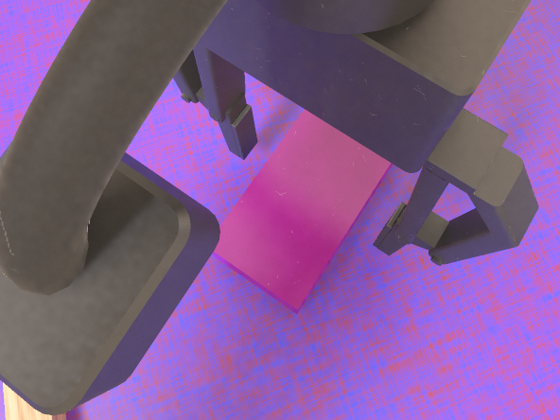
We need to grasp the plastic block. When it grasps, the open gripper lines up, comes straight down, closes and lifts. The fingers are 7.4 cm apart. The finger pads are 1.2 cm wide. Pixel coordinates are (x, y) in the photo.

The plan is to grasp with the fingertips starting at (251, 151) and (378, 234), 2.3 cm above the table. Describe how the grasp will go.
It's held firmly, and lifts cleanly.
